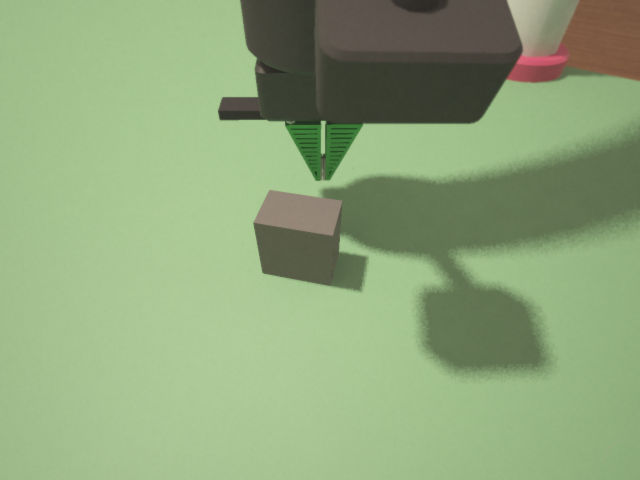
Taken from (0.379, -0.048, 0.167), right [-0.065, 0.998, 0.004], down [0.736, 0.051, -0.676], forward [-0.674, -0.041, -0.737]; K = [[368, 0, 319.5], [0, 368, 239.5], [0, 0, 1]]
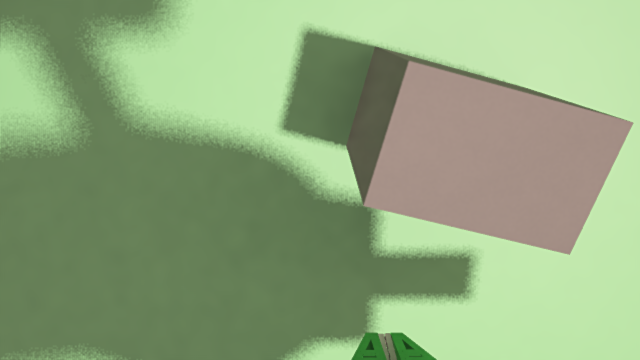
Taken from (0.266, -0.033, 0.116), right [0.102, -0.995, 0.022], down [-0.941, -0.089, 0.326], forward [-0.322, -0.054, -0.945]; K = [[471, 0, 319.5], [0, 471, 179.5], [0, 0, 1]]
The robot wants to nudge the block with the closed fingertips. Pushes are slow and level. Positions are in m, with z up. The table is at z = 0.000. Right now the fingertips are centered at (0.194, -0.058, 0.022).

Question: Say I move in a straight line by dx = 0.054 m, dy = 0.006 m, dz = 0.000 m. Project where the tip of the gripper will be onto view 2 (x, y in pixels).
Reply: (394, 118)

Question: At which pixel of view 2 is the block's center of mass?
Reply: (459, 136)

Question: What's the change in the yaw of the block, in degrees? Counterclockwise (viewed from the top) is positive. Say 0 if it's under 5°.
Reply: -33

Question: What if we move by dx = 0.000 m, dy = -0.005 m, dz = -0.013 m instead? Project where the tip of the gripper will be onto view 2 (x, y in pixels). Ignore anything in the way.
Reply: (394, 310)
